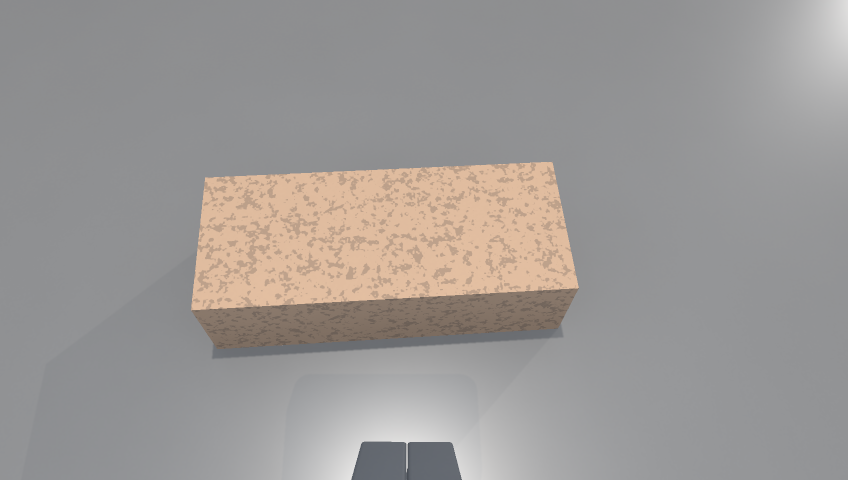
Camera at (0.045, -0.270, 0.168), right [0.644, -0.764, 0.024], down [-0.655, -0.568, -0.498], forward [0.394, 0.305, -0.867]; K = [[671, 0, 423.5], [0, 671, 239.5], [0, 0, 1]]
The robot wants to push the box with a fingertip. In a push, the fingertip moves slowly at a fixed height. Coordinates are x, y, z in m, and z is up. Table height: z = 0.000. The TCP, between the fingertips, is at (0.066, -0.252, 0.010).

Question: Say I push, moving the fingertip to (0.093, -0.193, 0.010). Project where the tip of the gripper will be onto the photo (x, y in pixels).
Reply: (305, 250)

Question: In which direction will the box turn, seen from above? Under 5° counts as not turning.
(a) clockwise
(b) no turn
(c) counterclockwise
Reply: a

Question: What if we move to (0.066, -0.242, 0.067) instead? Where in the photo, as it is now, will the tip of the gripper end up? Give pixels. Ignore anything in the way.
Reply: (359, 367)

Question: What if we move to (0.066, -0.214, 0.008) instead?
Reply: (289, 376)
